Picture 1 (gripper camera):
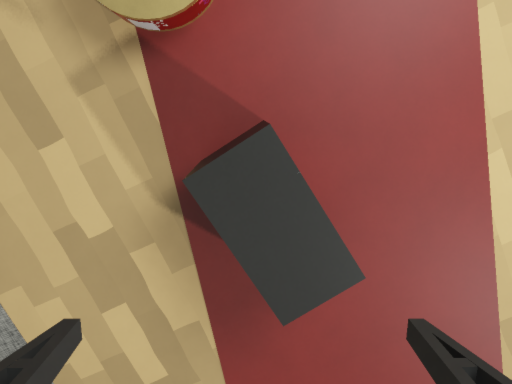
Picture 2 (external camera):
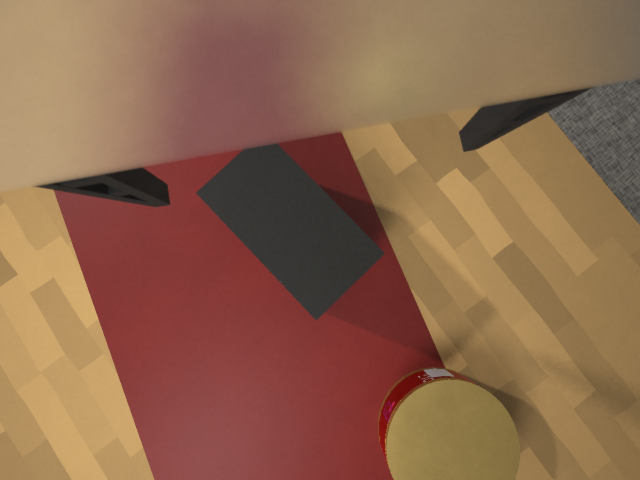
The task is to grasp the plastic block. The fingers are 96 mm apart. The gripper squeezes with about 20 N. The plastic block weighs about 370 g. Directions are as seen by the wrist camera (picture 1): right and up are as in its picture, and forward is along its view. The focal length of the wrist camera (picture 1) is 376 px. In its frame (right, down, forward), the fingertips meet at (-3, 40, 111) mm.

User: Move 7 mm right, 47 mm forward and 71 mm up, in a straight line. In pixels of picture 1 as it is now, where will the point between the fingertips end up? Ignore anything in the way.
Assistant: (266, 119)

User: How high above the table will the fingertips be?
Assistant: 106 mm

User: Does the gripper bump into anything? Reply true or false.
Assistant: false

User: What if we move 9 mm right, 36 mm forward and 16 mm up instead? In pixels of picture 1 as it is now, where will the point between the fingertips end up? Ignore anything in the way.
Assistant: (272, 255)

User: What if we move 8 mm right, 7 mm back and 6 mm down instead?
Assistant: (273, 360)

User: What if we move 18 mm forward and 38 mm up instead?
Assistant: (247, 200)

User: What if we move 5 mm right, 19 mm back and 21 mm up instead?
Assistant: (263, 271)

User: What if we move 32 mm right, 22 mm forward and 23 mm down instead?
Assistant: (338, 369)

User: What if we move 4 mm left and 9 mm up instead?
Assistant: (233, 299)
